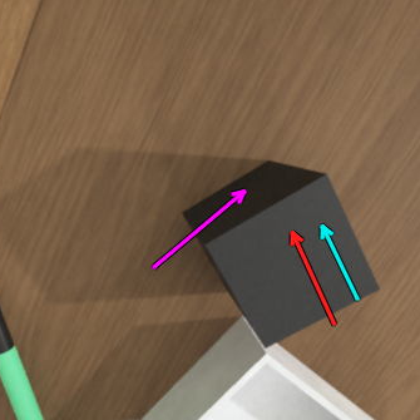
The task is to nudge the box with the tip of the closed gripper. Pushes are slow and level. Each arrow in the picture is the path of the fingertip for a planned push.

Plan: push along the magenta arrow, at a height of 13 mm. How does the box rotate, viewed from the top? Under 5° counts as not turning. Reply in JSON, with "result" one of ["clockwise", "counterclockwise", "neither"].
{"result": "clockwise"}
